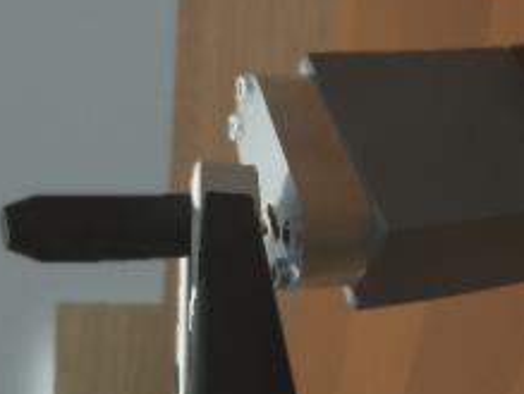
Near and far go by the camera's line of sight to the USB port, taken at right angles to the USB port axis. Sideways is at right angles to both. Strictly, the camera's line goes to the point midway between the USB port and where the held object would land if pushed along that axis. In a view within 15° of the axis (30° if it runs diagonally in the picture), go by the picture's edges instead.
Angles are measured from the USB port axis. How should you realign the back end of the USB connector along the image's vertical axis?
Tilt it up

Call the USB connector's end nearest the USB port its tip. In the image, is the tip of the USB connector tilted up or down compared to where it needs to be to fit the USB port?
up

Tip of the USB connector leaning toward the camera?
No

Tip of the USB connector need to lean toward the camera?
Yes

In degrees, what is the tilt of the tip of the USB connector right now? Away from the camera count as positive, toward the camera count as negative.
+16°
